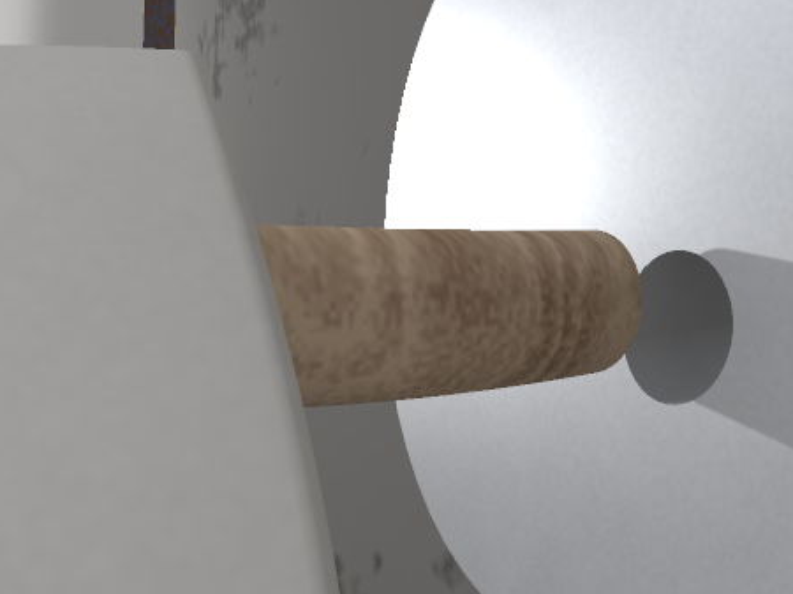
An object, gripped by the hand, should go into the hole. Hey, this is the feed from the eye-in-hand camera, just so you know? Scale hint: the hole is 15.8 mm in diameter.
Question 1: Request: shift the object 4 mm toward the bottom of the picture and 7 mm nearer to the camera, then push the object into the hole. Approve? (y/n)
Yes. It's already straight, so go ahead.
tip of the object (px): (590, 301)
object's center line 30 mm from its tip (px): (368, 315)
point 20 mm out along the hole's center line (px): (558, 346)
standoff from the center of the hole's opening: 6 mm
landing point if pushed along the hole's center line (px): (624, 298)
